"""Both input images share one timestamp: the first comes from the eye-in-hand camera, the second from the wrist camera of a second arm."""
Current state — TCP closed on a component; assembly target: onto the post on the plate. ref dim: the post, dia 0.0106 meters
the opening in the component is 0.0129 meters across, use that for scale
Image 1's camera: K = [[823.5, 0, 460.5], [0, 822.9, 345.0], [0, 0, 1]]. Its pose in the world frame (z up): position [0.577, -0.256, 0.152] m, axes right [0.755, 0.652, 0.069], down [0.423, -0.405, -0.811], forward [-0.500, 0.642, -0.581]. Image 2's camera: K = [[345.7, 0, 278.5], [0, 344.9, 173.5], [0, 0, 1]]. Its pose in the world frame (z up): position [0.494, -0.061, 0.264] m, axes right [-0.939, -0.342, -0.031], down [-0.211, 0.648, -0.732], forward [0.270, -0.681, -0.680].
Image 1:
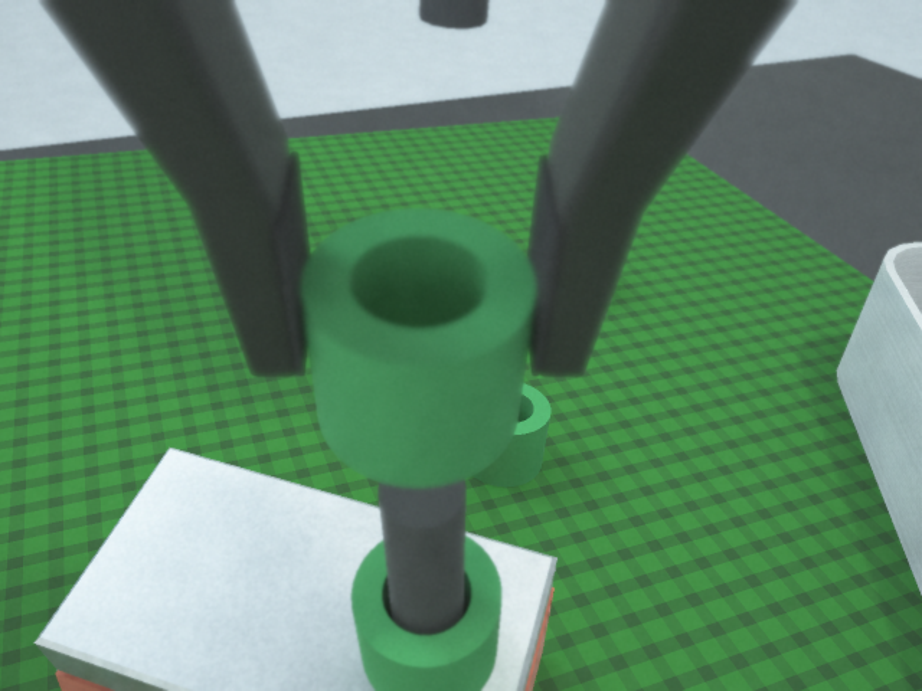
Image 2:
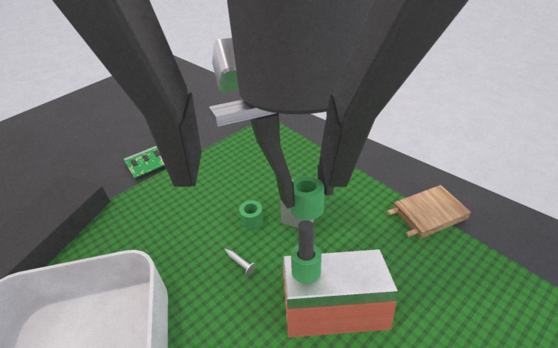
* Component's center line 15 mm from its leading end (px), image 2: (306, 190)
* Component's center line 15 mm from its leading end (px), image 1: (419, 305)
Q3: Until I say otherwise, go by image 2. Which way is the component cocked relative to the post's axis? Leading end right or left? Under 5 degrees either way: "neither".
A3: neither
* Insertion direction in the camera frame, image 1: [-0.01, 0.69, 0.73]
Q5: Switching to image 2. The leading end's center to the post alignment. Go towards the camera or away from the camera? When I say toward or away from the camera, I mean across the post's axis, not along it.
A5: Away
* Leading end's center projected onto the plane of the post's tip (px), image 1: (422, 479)
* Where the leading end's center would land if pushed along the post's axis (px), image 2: (307, 226)
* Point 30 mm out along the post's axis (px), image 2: (305, 188)
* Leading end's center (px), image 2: (306, 209)
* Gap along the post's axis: 14.1 mm
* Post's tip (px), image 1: (422, 489)
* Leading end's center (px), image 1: (418, 405)
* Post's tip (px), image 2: (306, 225)
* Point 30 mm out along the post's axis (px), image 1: (413, 310)
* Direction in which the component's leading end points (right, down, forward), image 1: [-0.04, 0.69, 0.72]
